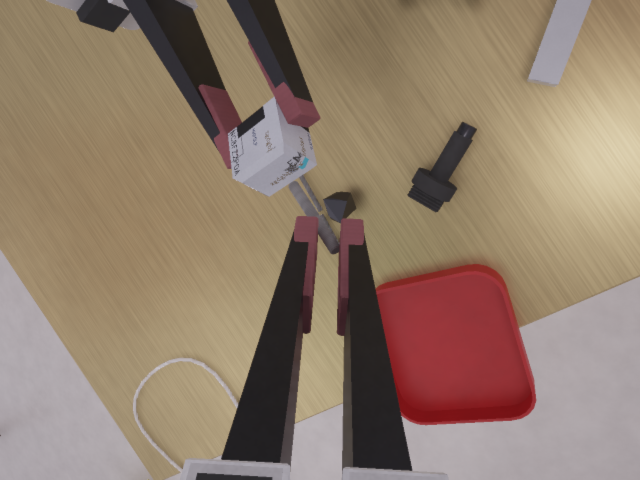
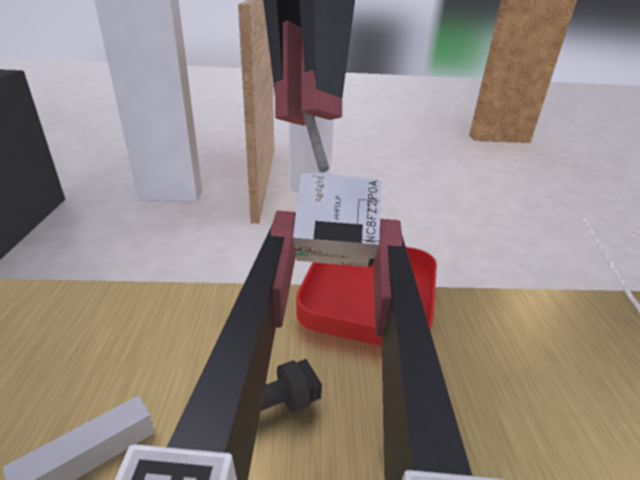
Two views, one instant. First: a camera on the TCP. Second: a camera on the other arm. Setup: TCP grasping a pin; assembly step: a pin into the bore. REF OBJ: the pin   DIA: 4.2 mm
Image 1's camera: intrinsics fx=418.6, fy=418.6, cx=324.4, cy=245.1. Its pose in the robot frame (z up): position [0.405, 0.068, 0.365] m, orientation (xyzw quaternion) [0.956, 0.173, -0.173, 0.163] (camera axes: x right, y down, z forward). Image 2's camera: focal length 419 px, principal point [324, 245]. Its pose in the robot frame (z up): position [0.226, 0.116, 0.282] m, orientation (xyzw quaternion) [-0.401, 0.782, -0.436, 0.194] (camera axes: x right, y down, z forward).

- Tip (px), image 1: [292, 184]
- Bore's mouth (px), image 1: [293, 168]
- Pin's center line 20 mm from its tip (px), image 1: [316, 220]
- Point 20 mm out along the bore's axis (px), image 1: [301, 211]
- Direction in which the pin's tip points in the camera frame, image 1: [-0.45, -0.71, 0.53]
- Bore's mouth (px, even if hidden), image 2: [319, 187]
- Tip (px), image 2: [324, 169]
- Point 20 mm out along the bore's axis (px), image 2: [324, 143]
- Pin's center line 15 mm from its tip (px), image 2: [315, 139]
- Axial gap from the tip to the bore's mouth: 7.6 mm
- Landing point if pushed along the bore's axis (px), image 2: [322, 186]
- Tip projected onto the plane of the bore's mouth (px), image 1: [290, 169]

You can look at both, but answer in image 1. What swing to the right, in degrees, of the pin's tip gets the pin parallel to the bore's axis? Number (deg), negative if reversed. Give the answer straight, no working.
17

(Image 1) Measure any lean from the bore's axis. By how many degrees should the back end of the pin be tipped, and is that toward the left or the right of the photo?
17°, toward the left.

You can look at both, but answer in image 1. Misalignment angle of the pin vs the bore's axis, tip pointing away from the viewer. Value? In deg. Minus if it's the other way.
8

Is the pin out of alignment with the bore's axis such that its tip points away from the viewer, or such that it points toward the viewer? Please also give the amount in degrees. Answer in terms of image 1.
8° away

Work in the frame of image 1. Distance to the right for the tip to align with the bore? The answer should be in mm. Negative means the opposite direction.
1.2

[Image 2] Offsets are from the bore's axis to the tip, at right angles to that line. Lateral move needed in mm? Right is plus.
-1.0 mm

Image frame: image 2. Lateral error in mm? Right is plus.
1.0 mm

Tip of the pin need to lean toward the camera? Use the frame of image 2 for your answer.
No

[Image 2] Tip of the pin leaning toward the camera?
Yes
